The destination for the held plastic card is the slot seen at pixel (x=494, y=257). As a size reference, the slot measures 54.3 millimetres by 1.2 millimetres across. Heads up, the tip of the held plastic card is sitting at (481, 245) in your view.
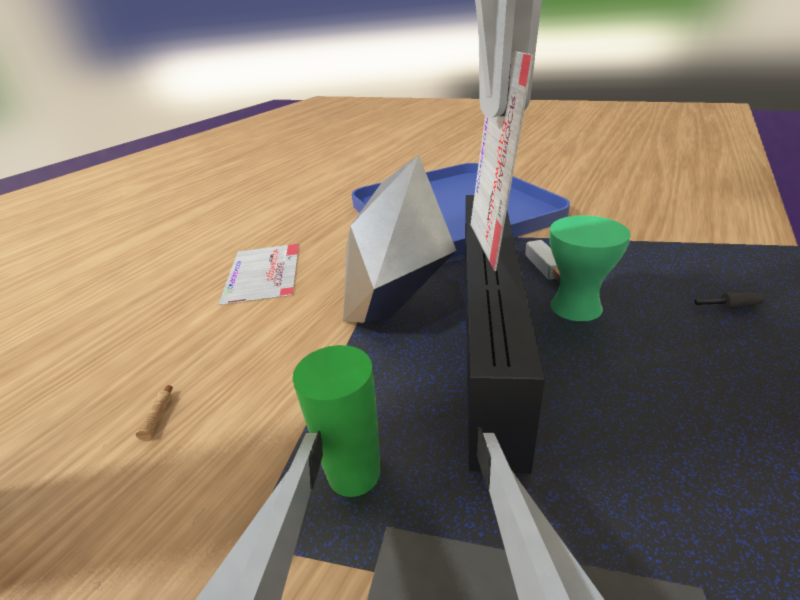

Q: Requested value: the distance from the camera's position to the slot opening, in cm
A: 24.6 cm
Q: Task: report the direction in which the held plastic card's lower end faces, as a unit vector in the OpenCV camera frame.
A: [-0.04, 0.85, 0.53]
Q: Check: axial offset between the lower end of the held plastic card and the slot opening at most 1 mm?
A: No
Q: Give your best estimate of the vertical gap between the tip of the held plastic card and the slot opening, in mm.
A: 12.7
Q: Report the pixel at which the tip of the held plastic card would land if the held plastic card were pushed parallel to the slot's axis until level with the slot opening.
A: (481, 267)
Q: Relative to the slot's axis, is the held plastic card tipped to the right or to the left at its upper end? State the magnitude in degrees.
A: 6 degrees right
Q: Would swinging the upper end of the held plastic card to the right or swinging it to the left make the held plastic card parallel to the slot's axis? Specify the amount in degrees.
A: 6 degrees left
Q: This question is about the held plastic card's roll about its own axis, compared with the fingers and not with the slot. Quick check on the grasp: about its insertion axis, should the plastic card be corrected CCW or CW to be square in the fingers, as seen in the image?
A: CCW
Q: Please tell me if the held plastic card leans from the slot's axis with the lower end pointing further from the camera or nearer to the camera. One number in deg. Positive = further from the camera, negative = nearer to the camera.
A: -3
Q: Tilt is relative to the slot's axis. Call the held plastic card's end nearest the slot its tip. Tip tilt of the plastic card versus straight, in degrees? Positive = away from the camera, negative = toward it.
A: -3°
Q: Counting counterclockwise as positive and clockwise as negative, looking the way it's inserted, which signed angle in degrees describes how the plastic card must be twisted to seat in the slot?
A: -10°
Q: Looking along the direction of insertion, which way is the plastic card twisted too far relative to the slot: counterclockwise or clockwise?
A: counterclockwise
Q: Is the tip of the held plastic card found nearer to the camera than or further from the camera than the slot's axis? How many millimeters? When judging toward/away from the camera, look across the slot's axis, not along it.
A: 10.7 mm nearer
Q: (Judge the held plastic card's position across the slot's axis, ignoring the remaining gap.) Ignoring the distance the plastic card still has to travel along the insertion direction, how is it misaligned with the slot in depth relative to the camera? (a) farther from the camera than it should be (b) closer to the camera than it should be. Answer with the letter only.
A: b
